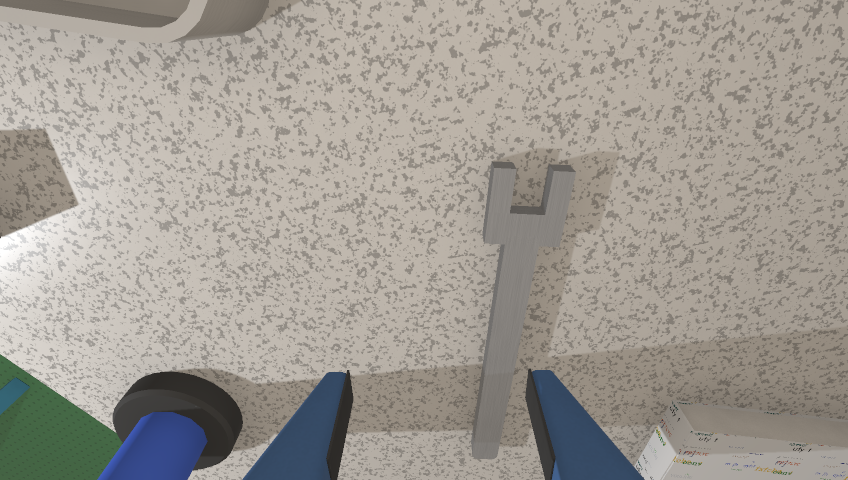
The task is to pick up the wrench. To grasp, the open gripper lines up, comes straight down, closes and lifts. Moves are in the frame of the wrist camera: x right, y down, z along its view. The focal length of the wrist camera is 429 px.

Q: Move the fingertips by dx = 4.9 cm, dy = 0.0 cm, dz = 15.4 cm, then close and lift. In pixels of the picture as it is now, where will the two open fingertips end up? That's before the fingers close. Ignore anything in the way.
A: [466, 305] and [545, 304]

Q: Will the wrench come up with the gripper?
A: Yes

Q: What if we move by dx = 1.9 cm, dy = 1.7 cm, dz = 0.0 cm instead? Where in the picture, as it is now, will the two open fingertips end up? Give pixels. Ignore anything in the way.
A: [417, 441] and [592, 440]

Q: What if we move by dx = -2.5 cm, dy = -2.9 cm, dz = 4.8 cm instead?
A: [309, 274] and [435, 272]

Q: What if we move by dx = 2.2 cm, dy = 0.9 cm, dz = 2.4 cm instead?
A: [424, 387] and [571, 386]

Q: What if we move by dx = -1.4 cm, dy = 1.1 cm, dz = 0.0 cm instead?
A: [302, 420] and [477, 419]

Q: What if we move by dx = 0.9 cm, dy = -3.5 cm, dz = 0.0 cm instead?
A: [382, 264] and [557, 261]

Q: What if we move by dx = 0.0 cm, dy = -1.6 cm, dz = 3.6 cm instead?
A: [367, 310] and [503, 308]

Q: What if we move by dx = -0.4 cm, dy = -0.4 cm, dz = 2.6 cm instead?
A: [353, 347] and [498, 345]

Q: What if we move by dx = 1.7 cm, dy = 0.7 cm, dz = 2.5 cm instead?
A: [412, 381] and [559, 379]
